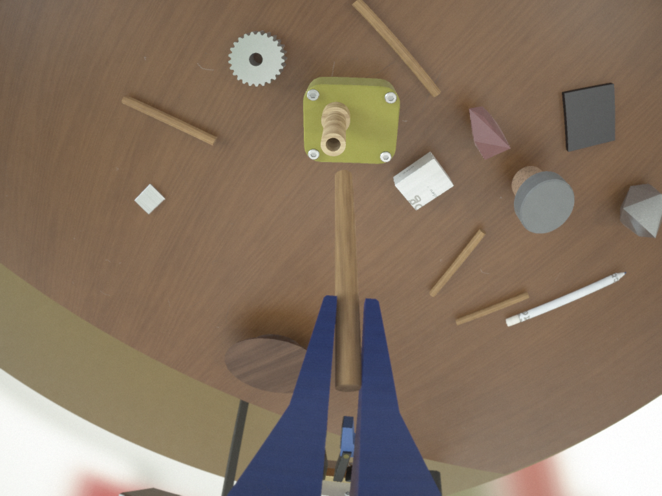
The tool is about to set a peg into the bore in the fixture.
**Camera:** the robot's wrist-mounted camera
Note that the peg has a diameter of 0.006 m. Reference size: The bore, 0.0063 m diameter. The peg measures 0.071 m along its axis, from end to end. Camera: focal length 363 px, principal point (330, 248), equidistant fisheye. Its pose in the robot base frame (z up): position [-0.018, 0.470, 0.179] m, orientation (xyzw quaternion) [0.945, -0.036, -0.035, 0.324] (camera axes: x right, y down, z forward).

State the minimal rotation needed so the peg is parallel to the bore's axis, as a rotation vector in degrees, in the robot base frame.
[-13, -1, 0]

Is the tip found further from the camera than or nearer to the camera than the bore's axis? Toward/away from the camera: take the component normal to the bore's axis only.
Nearer

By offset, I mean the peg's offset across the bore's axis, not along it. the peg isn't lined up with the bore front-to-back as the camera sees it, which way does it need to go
back, away from the camera

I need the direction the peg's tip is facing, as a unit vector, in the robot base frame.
[-0.02, 0.23, -0.97]

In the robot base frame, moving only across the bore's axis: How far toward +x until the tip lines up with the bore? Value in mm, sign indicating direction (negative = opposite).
-5.0

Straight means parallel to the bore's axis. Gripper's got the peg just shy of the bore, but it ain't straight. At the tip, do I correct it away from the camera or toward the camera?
Away

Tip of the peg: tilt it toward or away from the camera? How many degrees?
Away, 13°

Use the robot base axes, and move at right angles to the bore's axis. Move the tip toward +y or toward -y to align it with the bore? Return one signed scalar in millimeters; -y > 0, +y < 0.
1.9

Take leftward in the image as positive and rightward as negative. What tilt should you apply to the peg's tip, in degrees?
-3°

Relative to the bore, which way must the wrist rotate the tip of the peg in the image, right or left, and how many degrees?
Right, 3 degrees

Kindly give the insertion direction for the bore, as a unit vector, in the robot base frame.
[0.00, 0.00, -1.00]
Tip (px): (343, 176)
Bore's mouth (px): (333, 144)
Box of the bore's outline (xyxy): [325, 138, 340, 151]
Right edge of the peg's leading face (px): (352, 177)
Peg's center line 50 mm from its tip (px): (347, 308)
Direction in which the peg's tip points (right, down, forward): [0.01, -0.78, 0.63]
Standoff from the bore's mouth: 35.0 mm
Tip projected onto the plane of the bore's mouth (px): (344, 139)
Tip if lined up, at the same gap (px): (329, 182)
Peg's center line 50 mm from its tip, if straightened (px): (340, 278)
